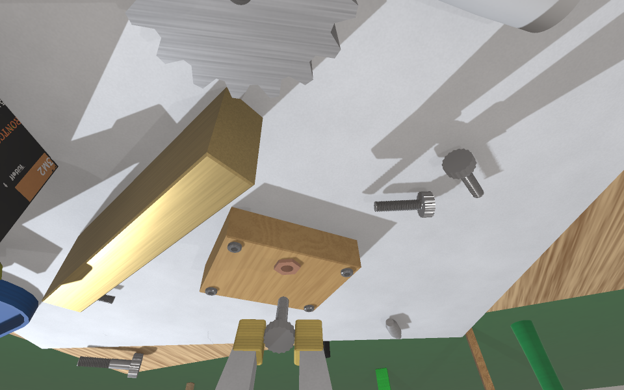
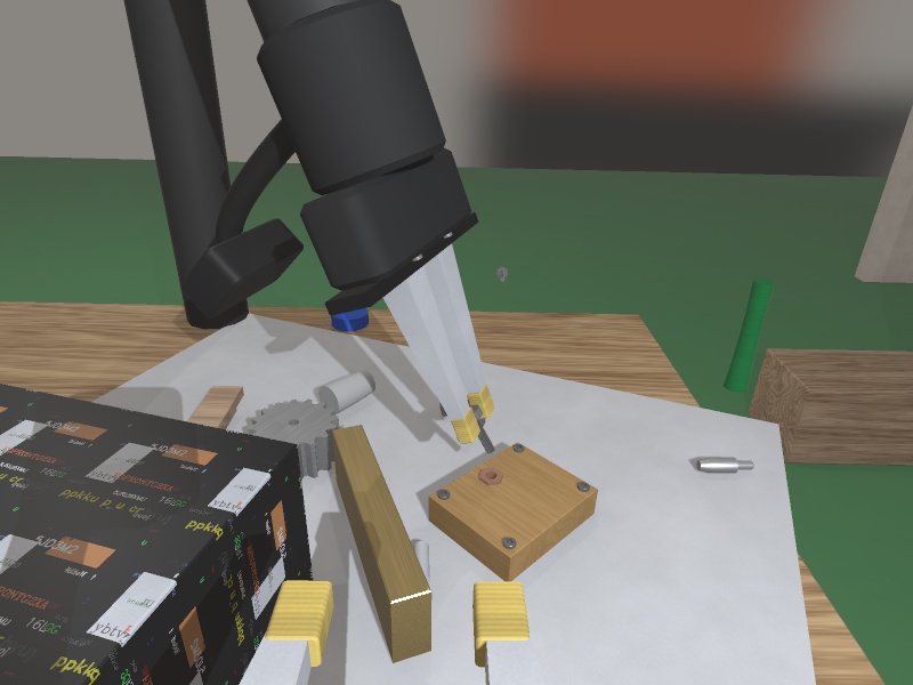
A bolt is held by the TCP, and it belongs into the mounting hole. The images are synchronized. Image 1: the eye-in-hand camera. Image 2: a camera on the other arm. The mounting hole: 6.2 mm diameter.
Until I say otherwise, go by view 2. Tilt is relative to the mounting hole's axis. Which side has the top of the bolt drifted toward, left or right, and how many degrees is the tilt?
Left, 30°

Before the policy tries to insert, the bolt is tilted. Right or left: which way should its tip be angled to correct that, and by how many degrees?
Left, 30 degrees

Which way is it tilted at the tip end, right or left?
right

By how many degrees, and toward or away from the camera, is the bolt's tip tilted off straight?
8 degrees, toward the camera.

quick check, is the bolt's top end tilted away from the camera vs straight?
yes

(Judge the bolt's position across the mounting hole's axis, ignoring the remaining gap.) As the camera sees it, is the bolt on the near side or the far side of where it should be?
the near side

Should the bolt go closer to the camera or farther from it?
Farther
